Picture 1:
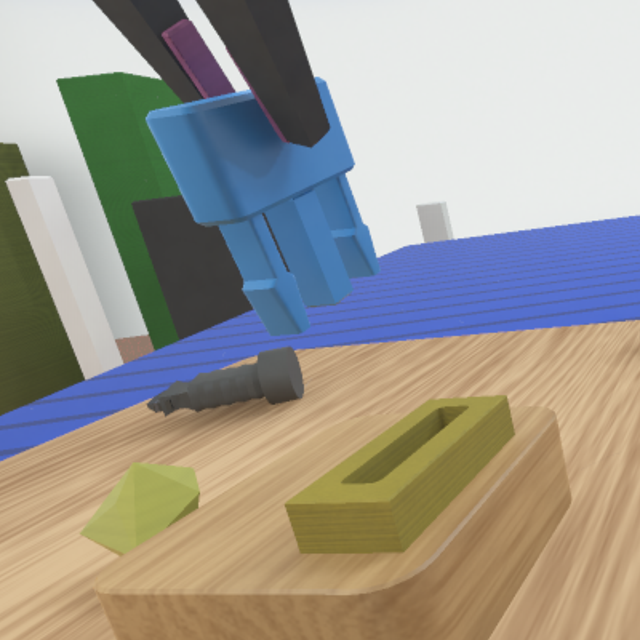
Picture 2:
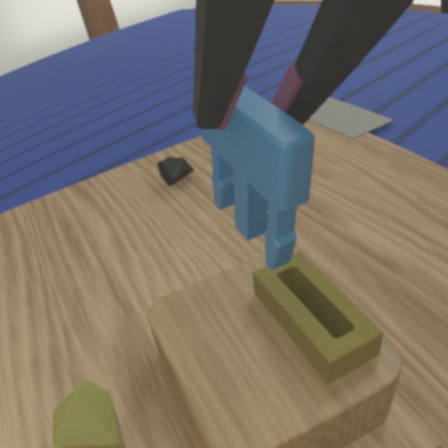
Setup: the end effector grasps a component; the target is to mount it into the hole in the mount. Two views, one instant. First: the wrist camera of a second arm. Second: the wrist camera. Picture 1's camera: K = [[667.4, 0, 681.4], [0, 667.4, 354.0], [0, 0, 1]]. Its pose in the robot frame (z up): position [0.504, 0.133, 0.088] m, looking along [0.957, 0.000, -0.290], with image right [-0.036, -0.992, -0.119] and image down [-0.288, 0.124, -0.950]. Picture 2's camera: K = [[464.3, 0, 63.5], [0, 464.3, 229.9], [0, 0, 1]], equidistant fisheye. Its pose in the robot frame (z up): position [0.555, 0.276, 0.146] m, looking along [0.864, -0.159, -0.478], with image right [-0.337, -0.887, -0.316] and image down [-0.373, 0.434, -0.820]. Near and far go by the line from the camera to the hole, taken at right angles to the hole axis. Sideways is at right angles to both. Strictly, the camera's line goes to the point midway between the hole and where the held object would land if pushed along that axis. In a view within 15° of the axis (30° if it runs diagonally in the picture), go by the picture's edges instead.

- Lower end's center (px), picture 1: (330, 300)
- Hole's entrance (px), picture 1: (412, 440)
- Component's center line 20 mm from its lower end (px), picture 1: (293, 210)
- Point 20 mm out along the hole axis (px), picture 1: (389, 350)
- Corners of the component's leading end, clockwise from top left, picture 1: (268, 336), (354, 272), (381, 270), (301, 333)
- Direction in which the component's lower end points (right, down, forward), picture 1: [0.12, 0.87, 0.48]
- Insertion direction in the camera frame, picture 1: [0.12, 0.95, 0.29]
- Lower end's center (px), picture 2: (250, 230)
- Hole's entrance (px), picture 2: (313, 299)
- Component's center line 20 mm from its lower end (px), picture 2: (251, 176)
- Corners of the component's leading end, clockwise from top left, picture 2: (213, 204), (232, 196), (291, 261), (271, 271)
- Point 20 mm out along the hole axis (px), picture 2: (313, 250)
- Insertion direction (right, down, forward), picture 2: [0.32, 0.82, 0.48]
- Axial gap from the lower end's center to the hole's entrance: 29.9 mm
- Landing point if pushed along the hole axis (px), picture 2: (258, 304)
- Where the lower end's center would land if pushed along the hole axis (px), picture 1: (366, 426)
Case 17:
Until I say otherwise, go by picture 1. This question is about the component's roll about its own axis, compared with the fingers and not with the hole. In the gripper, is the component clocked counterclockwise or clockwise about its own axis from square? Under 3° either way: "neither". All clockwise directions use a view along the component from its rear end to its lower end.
Counterclockwise
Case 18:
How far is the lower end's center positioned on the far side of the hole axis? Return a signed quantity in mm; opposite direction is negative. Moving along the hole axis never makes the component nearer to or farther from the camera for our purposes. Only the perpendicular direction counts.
17.2
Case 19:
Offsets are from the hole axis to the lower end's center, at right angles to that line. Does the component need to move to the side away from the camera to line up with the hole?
No
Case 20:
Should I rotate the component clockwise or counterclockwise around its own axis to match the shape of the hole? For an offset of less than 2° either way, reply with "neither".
Clockwise
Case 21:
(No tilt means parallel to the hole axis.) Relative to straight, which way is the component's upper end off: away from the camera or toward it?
Its upper end is off toward the camera.
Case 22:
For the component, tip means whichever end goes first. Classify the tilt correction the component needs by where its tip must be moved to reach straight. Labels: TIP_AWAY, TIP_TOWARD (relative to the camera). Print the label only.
TIP_TOWARD
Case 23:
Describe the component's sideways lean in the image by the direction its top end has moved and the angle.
Left, 5.7°
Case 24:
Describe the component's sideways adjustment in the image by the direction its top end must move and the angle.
Right, 5.7°
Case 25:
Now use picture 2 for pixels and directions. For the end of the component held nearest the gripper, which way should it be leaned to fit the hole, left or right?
left
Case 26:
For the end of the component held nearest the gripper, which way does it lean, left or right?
right
